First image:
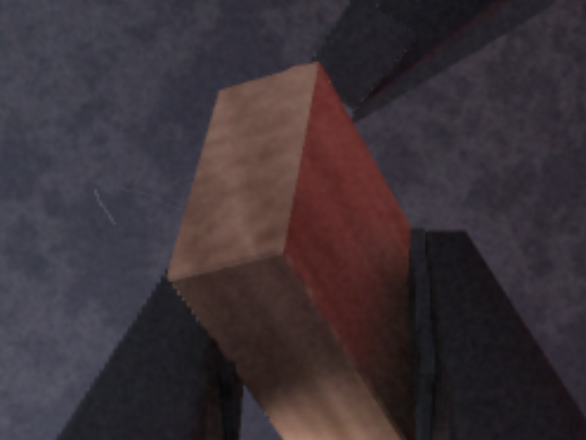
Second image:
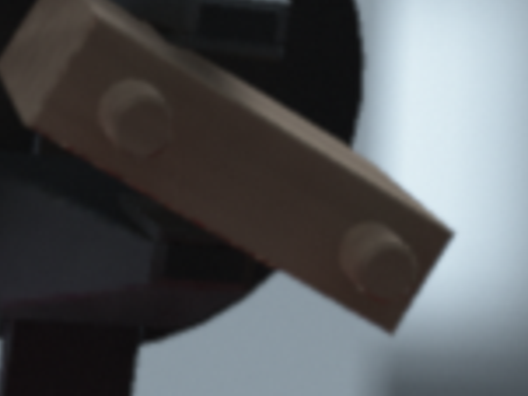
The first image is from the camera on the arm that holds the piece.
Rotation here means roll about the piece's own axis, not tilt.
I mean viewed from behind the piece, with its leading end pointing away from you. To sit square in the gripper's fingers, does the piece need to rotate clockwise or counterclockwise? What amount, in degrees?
24 deg clockwise

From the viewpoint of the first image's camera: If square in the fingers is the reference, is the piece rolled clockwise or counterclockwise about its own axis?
counterclockwise
